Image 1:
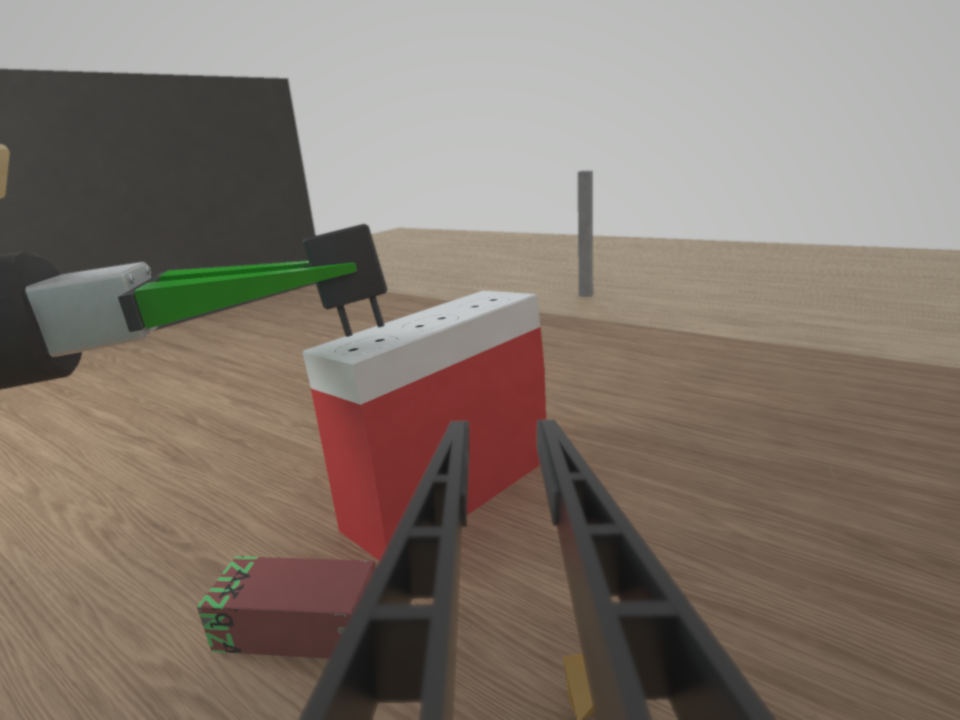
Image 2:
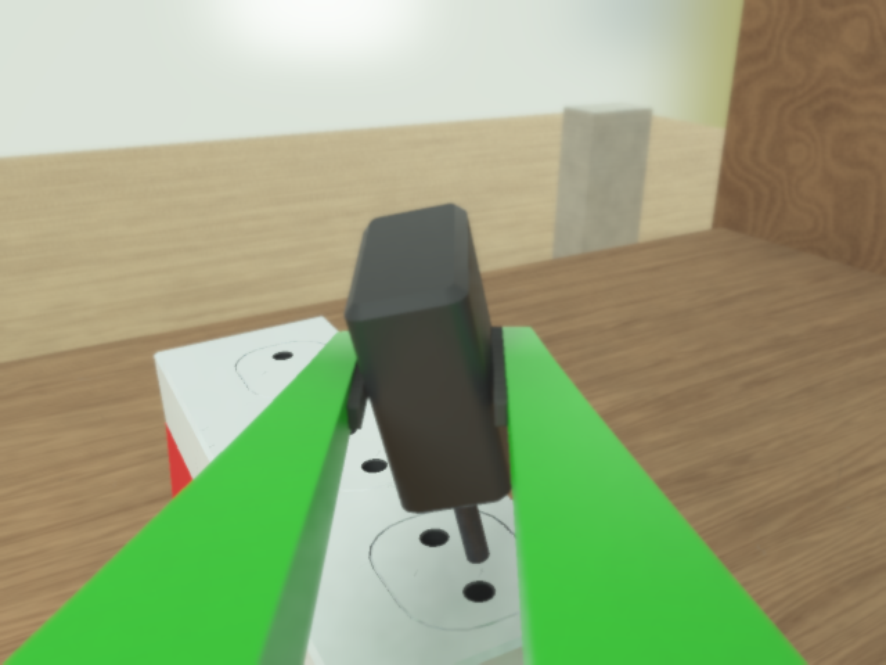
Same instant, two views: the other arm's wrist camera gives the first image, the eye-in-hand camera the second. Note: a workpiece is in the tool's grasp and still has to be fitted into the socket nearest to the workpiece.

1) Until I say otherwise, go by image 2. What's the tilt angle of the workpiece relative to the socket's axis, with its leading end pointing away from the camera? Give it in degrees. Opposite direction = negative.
5

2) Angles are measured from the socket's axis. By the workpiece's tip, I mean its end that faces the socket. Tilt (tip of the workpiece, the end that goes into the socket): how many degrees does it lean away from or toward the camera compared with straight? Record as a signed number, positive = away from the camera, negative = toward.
5°

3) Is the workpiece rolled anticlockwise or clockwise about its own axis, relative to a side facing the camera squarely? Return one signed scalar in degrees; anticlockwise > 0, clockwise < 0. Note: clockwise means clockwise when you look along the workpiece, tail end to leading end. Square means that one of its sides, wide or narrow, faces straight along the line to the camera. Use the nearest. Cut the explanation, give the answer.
-9

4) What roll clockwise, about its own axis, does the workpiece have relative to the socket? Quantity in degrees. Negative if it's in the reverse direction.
28

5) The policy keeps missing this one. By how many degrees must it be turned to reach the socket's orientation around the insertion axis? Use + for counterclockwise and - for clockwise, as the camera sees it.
28°
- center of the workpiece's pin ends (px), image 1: (365, 331)
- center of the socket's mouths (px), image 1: (366, 344)
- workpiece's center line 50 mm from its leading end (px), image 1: (339, 246)
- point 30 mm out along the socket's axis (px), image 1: (356, 295)
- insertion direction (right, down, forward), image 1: [0.13, 0.94, 0.31]
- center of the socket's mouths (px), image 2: (455, 563)
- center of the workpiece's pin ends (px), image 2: (477, 522)
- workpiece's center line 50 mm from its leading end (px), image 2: (419, 293)
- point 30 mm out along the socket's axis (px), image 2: (450, 429)
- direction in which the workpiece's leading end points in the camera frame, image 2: [0.21, 0.86, 0.47]
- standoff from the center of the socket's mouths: 9.1 mm
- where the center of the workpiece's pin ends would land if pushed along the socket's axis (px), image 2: (478, 561)
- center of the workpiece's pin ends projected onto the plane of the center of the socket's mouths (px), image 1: (368, 346)

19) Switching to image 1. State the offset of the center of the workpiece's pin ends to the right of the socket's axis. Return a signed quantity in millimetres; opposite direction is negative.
0.8

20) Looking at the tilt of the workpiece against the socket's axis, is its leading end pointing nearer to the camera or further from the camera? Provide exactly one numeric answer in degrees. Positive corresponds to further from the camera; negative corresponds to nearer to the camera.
-9

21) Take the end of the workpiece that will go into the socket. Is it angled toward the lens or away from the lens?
Toward the lens
